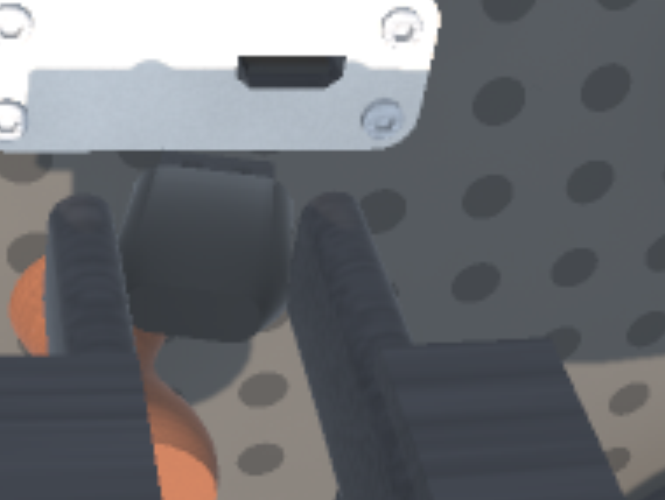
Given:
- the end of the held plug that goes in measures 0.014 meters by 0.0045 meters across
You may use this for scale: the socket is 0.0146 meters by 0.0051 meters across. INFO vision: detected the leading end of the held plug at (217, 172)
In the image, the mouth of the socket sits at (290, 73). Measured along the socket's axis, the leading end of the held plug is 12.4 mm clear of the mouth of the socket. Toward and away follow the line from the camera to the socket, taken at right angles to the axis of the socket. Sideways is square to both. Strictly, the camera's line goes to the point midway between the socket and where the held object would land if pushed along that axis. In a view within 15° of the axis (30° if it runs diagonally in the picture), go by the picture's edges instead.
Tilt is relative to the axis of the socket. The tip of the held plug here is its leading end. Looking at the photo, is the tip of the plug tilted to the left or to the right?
To the right.
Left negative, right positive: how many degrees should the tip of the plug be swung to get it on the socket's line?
-8°
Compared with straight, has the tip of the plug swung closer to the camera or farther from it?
farther
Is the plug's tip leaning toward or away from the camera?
It's leaning away from the camera.
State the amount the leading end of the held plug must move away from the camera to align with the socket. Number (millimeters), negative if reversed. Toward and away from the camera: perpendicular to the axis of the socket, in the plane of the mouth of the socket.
-2
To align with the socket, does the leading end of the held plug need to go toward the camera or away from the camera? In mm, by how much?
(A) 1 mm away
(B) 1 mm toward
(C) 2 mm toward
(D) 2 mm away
C
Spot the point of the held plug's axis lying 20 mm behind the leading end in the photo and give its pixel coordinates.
(206, 236)
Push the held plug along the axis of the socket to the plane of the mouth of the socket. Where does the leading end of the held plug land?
(201, 116)
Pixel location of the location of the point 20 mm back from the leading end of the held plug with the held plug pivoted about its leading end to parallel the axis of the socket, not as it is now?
(247, 276)
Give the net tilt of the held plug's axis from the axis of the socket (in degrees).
21°
